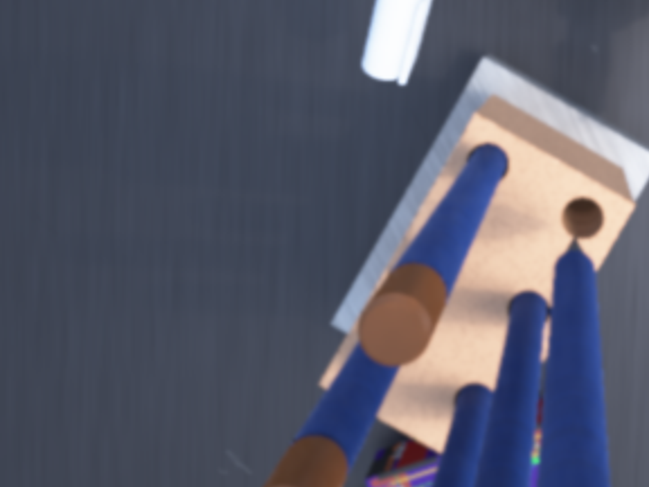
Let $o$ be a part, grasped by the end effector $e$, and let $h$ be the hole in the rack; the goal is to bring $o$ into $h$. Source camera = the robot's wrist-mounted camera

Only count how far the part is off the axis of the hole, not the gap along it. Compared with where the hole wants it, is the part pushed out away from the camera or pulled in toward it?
Pushed out
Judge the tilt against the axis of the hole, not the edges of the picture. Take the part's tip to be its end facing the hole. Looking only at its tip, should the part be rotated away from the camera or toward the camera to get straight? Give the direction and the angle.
Away from the camera, 2°
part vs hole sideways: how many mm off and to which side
2.8 mm, left
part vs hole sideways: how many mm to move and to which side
2.8 mm, right
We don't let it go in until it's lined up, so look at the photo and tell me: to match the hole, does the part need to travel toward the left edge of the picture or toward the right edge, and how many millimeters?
Toward the right edge, 2.8 mm
